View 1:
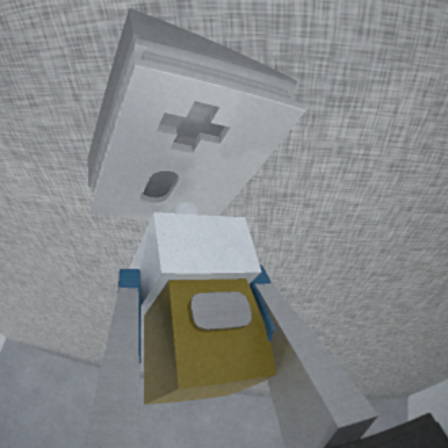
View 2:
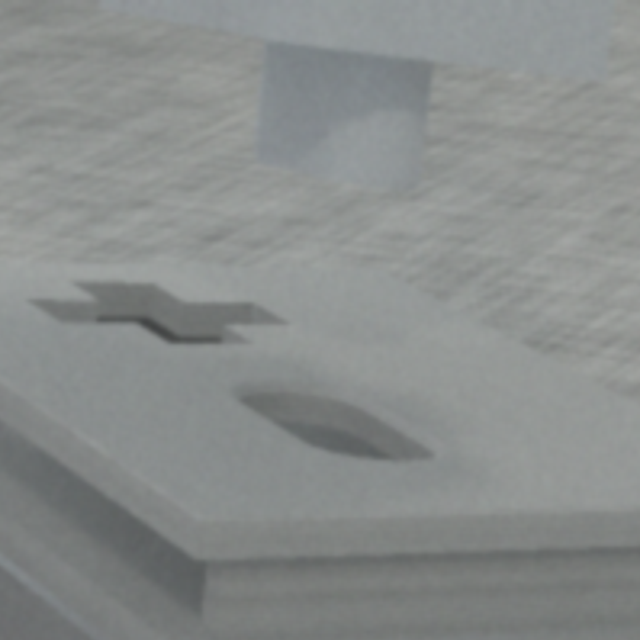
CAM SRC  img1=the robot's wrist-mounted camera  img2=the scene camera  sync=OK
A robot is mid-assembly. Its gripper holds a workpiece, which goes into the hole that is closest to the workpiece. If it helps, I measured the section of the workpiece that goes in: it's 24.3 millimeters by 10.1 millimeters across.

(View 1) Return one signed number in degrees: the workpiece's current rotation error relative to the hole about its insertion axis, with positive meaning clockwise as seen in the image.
-2

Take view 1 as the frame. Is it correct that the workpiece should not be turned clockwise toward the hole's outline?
No

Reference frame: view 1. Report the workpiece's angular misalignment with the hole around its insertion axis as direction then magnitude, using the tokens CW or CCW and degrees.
CCW 2

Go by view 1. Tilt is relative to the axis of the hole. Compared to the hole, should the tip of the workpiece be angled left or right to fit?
Right.

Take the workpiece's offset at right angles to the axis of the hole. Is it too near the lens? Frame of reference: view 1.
Yes

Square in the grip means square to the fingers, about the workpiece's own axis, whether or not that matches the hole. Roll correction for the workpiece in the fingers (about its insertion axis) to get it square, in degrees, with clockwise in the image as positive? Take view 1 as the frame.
-12°

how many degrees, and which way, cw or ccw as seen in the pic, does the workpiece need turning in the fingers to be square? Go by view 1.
12° ccw

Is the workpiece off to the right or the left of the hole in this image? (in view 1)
The right

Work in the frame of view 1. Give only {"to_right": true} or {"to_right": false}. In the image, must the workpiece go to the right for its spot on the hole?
{"to_right": false}

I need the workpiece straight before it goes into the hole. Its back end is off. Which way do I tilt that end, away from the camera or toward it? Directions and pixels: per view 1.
Away from the camera.

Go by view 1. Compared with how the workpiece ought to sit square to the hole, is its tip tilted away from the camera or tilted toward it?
Away from the camera
